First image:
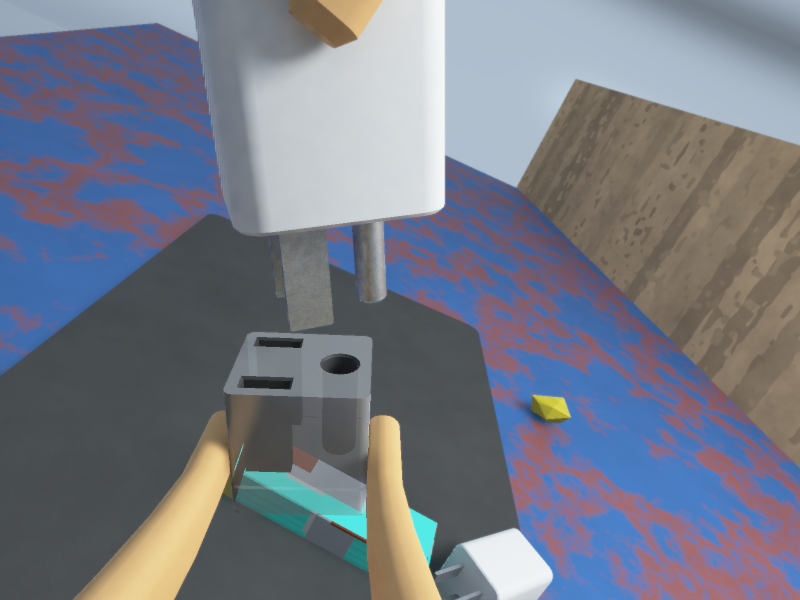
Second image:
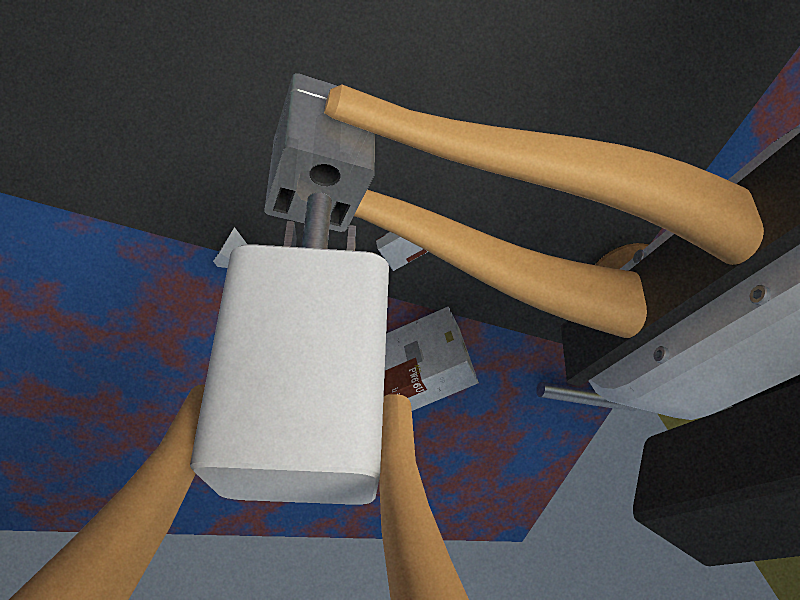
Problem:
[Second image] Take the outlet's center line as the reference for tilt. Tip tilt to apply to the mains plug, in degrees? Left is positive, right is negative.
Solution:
+2°
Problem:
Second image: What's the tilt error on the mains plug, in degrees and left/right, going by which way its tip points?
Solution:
2° right
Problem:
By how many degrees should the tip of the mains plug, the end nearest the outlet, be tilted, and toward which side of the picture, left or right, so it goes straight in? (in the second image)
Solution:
2° to the left
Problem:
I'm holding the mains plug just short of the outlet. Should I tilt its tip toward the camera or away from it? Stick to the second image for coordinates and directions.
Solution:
Away from the camera.
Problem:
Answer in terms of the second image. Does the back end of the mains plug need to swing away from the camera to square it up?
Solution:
No
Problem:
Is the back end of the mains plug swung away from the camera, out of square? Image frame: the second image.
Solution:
Yes
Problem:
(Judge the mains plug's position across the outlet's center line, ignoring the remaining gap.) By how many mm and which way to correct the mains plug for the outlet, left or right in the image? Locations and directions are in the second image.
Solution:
1 mm left
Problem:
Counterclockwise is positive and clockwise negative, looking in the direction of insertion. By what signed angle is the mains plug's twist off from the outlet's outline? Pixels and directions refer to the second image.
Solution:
+18°
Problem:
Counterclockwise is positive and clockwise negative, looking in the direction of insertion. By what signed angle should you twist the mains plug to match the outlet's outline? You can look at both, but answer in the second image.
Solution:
-18°
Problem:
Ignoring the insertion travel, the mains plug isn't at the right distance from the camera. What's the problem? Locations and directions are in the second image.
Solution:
It's too close to the camera.
